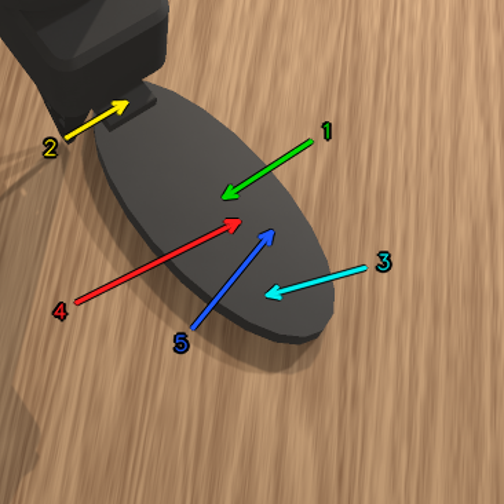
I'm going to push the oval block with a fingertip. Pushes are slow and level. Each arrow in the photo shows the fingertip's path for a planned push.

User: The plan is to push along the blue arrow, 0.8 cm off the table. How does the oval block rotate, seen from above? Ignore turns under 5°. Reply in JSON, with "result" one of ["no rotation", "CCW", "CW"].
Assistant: {"result": "CCW"}

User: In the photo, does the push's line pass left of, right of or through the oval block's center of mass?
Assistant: Right of it

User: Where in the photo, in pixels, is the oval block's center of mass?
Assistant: (208, 206)
